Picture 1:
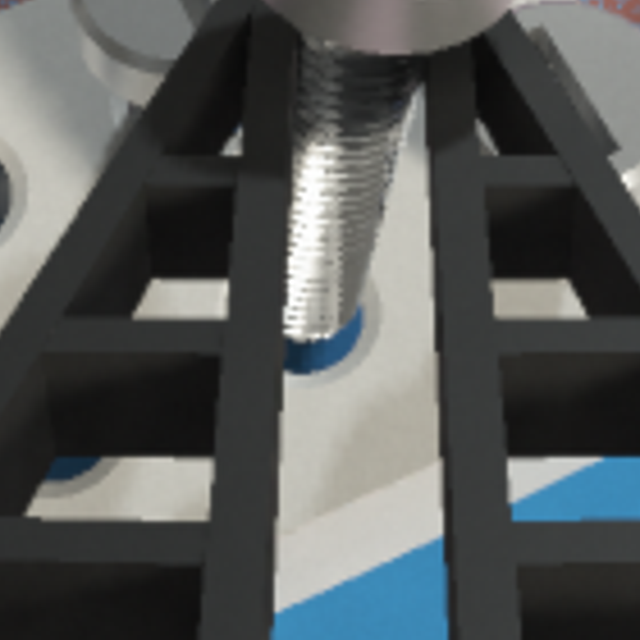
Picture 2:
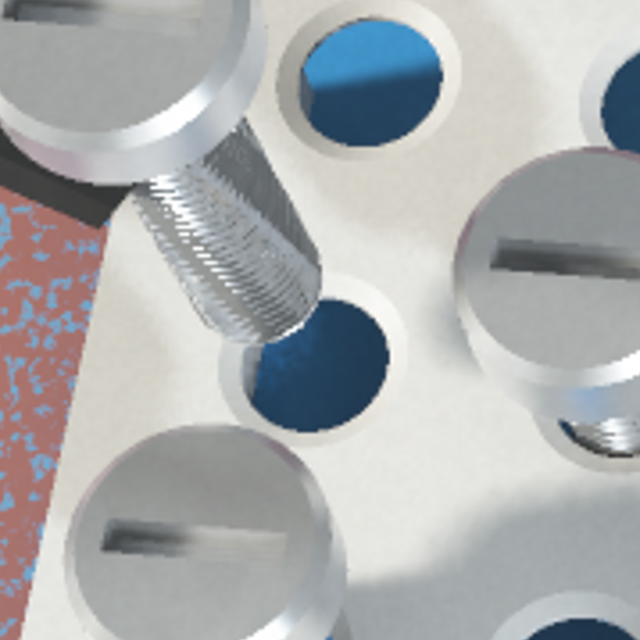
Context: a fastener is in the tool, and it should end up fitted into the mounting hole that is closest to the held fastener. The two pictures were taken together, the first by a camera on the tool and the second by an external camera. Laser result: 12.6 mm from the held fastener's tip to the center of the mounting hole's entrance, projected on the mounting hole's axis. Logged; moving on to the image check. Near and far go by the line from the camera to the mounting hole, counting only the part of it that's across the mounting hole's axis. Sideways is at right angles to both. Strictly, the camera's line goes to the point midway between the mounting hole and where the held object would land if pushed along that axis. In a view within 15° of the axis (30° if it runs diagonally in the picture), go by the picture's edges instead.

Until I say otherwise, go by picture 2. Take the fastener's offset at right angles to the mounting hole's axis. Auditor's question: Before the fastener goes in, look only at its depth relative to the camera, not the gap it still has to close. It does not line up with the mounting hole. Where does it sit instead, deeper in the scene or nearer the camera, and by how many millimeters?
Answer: Deeper in the scene, 3 mm
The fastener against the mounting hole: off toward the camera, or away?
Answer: away
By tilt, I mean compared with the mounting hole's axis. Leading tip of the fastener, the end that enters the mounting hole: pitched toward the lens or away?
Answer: Away
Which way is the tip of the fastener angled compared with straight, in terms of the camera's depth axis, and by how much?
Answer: Away from the camera, 6°
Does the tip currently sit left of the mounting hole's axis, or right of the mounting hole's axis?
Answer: Left
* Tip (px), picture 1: (302, 289)
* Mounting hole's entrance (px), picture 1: (299, 311)
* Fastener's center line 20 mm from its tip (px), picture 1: (325, 185)
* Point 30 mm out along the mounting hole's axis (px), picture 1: (305, 182)
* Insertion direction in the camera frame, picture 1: [-0.05, 0.53, 0.85]
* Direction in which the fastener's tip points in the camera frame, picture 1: [-0.13, 0.58, 0.80]
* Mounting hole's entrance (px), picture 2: (313, 359)
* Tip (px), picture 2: (258, 284)
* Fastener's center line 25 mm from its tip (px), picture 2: (203, 187)
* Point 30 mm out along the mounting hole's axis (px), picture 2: (246, 212)
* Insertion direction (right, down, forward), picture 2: [0.09, 0.49, 0.87]
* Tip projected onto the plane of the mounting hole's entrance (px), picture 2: (286, 344)
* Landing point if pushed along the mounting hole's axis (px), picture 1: (299, 338)
